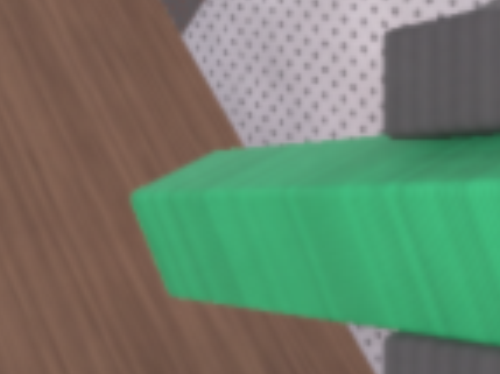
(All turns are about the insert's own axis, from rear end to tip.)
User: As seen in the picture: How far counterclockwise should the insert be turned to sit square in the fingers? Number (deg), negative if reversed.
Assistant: -24

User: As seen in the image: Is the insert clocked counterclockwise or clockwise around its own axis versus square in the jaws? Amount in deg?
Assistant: 24° counterclockwise

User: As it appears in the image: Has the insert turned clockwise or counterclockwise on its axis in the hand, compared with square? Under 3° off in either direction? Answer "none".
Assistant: Counterclockwise

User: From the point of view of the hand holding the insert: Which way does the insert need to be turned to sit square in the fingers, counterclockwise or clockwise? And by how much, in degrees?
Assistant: 24° clockwise
